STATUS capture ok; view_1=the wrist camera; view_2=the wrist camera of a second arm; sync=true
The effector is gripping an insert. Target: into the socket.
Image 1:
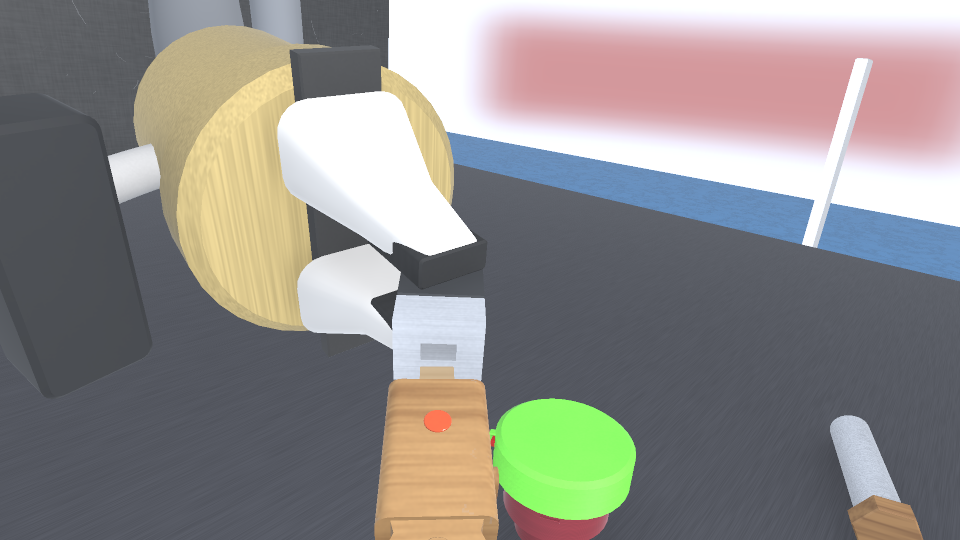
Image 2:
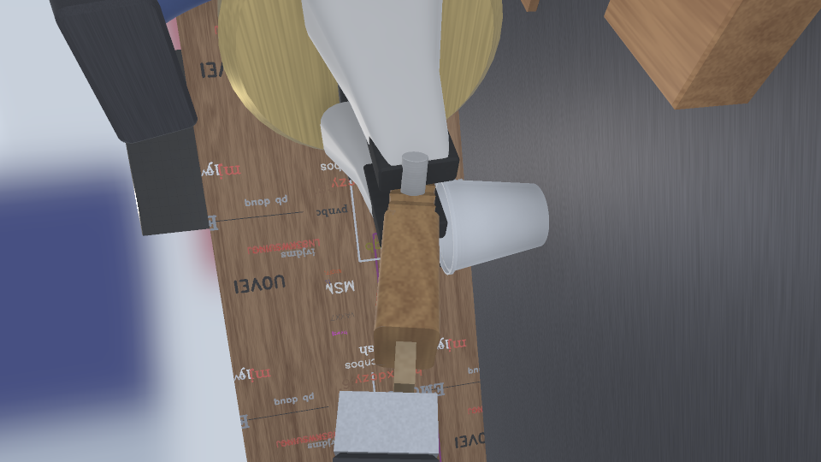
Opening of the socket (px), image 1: (438, 352)
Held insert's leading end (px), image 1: (436, 373)
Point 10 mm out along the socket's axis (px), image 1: (436, 387)
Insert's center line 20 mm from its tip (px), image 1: (436, 457)
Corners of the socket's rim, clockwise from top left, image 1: (420, 343), (456, 344), (455, 360), (420, 359)
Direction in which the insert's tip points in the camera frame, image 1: [-0.06, -0.54, 0.84]
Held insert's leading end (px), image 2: (403, 390)
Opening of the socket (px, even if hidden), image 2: (388, 409)
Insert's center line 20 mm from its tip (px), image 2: (407, 291)
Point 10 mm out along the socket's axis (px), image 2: (390, 352)
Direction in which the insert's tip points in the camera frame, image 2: [-0.03, 0.78, -0.63]
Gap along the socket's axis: 3.2 mm
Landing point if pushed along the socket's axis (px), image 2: (403, 409)
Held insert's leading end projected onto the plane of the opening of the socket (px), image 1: (437, 362)

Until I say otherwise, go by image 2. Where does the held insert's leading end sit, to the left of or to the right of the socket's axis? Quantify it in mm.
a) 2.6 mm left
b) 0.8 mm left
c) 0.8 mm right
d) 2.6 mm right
d

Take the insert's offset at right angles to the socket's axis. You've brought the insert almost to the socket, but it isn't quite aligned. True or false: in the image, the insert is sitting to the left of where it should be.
False

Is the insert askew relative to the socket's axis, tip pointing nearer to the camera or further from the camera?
Nearer

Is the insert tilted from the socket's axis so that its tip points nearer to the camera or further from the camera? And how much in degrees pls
2° nearer

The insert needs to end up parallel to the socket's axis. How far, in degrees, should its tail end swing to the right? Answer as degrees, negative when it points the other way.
-1
